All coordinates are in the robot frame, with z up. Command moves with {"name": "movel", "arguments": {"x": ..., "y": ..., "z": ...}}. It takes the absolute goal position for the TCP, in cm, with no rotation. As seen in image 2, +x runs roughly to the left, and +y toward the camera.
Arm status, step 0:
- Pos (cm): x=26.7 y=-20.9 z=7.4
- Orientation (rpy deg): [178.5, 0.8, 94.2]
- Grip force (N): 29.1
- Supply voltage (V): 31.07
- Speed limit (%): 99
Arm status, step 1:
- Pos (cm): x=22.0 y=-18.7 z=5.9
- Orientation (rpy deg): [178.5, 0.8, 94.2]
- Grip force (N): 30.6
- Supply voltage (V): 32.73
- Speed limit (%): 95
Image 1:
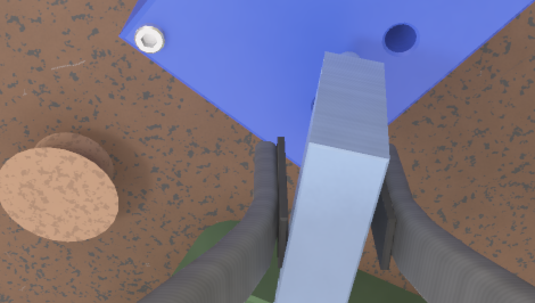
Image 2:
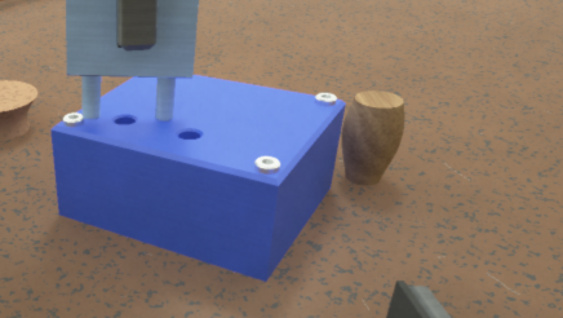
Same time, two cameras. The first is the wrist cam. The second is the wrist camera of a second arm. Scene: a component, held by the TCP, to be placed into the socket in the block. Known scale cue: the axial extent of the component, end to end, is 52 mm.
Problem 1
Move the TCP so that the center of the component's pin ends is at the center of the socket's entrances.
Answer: {"name": "movel", "arguments": {"x": 21.1, "y": -18.2, "z": 5.8}}
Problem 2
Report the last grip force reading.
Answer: 30.6 N
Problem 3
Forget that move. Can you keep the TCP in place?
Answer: {"name": "movel", "arguments": {"x": 22.0, "y": -18.7, "z": 5.9}}
